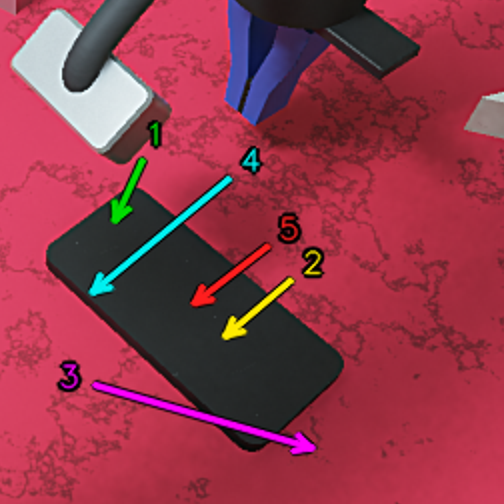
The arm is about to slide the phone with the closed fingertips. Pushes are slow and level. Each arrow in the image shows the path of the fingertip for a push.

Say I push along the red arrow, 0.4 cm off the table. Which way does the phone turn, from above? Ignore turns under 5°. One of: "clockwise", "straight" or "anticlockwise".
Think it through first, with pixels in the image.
The push goes from [267, 246] to [194, 303].
In the image, it goes mostly left.
The center of mass is at [188, 309].
The push's line passes through the center of mass.
Pushing left, through the center of mass, slides it with almost no turn.
Answer: straight
